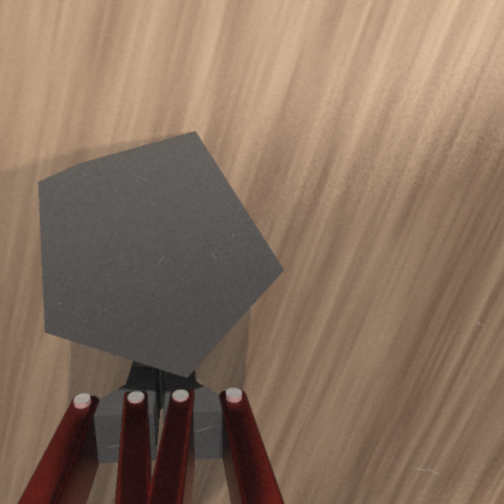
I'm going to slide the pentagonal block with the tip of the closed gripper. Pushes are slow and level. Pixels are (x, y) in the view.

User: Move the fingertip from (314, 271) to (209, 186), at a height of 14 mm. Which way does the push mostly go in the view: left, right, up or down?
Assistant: left

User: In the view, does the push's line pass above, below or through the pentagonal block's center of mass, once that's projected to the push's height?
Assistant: Above it

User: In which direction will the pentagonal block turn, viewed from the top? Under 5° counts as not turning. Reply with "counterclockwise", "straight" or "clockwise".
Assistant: counterclockwise
